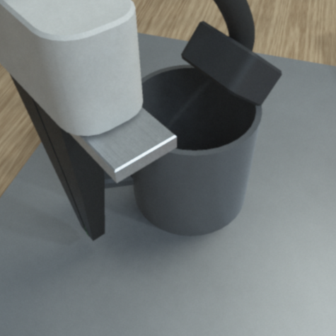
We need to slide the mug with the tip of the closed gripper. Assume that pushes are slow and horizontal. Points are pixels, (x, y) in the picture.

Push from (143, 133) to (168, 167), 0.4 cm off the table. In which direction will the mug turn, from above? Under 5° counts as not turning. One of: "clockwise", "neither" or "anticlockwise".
neither
